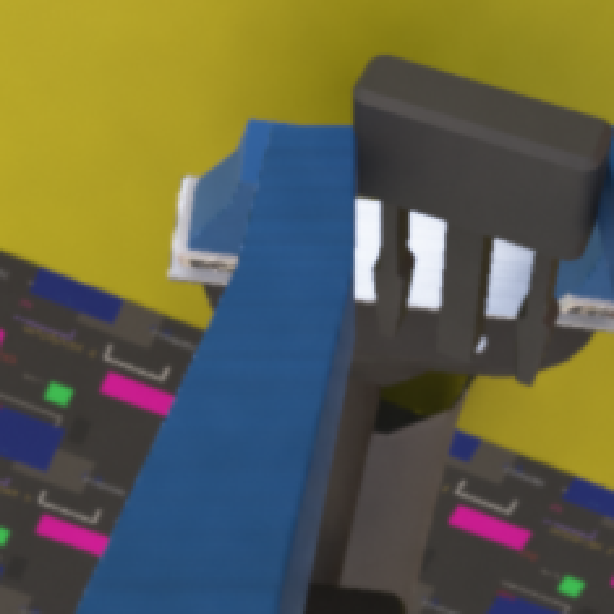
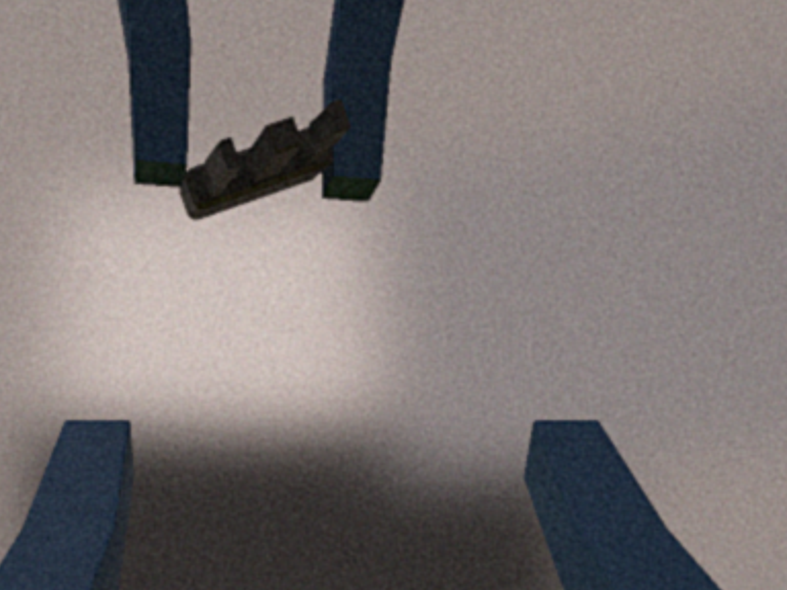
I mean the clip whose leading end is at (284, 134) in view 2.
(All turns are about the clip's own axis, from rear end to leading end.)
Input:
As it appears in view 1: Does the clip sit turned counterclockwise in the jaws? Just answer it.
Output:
no

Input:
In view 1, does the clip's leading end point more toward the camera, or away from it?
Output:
away

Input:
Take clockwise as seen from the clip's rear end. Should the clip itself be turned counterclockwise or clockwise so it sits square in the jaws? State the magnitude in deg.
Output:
counterclockwise, 23°

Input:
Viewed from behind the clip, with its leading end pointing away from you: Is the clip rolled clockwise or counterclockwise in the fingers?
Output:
clockwise
